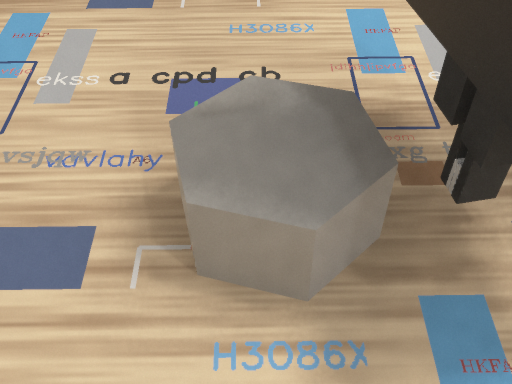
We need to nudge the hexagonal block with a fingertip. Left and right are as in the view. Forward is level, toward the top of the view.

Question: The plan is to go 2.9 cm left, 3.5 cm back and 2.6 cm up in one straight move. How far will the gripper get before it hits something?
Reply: All the way
